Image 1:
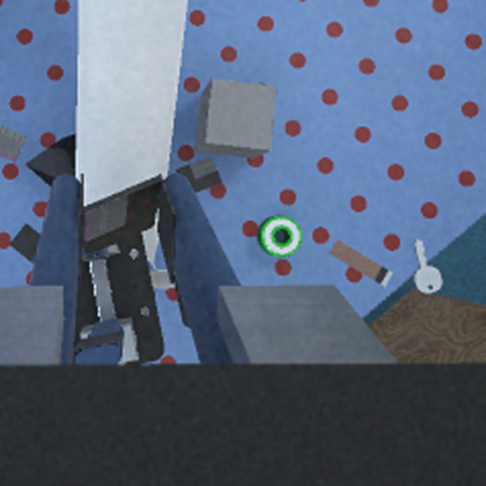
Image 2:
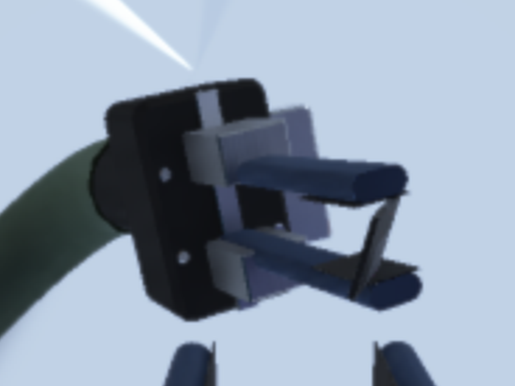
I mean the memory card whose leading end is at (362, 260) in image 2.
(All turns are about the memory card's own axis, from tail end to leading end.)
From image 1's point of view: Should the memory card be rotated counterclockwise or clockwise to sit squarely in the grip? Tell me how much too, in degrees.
Clockwise, 24.8 degrees
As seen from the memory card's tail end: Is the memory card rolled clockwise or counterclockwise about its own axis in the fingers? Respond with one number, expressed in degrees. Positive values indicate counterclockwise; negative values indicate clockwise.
24.8
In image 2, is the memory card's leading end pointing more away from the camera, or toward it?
Toward
